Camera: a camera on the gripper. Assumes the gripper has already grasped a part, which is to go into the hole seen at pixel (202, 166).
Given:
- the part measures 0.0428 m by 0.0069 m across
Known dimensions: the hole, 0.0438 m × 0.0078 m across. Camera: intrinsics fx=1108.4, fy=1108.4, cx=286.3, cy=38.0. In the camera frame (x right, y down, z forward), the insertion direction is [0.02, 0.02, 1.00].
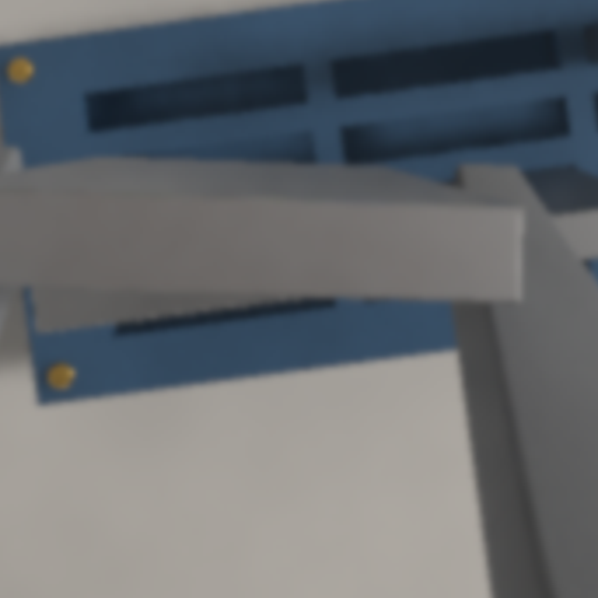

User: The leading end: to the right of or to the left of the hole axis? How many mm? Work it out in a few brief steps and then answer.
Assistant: Leading end at (242, 184), hole at (202, 166)
Gap along the axis ≈ 45.7 mm
Pushed straight in, it lands at (256, 159)
Its miss has a component of 54.0 px right
Scale that way ≈ 5.18 px/mm
Offset = 54.0 / 5.18 = 10.4 mm
Final answer: 10.4 mm right
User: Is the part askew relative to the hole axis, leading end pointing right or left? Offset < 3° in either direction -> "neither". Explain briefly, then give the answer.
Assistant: Leading end at (242, 184)
50 mm back along its center line: (235, 207)
If it were straight, that would be at (215, 234)
The difference has a component of 19.4 px right
At about 9.37 px/mm, that's 19.4 / 9.37 = 2.1 mm
Its rear end leans asin(2.1 / 50) = 2° that way, so its leading end points left
Final answer: neither
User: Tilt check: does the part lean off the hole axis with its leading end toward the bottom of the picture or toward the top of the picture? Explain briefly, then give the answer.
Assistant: Leading end at (242, 184)
50 mm back along its center line: (235, 207)
If it were straight, that would be at (215, 234)
The difference has a component of 27.5 px toward the top of the picture
At about 9.41 px/mm, that's 27.5 / 9.41 = 2.9 mm
Its rear end leans asin(2.9 / 50) = 3° that way, so its leading end points toward the bottom of the picture
Final answer: down
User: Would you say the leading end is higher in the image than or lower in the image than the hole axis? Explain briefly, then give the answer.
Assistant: Leading end at (242, 184), hole at (202, 166)
Gap along the axis ≈ 45.7 mm
Pushed straight in, it lands at (256, 159)
Its miss has a component of 7.2 px toward the top of the picture
Scale that way ≈ 5.2 px/mm
Offset = 7.2 / 5.2 = 1.4 mm
Final answer: higher
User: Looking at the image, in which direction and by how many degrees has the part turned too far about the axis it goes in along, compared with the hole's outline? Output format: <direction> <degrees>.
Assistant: clockwise 10
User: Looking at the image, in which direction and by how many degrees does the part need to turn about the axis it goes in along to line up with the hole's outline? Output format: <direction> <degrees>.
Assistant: counterclockwise 10
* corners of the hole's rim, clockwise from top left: (87, 161), (312, 130), (317, 171), (93, 201)
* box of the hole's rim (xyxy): [87, 130, 317, 201]
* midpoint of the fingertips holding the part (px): (237, 204)
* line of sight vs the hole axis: 7°
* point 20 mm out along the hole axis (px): (191, 176)
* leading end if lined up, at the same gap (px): (174, 193)
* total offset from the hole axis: 10.5 mm
